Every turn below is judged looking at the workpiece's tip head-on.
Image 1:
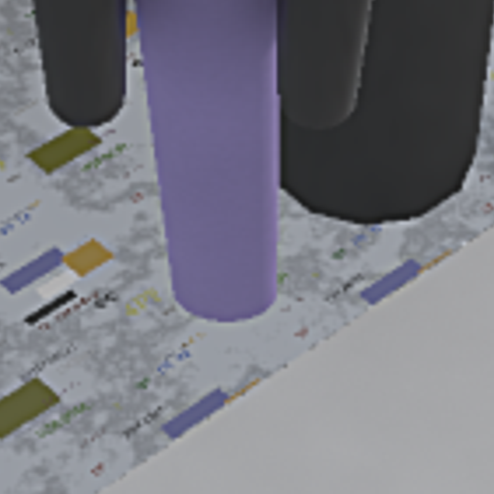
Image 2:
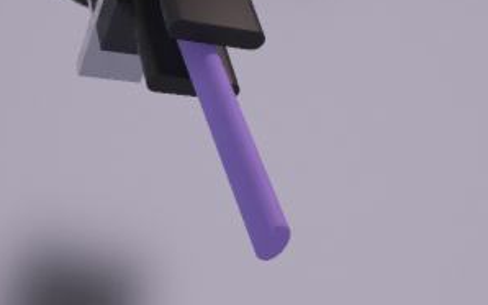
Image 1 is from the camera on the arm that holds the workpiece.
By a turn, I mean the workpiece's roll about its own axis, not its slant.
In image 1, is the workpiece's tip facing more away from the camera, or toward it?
away
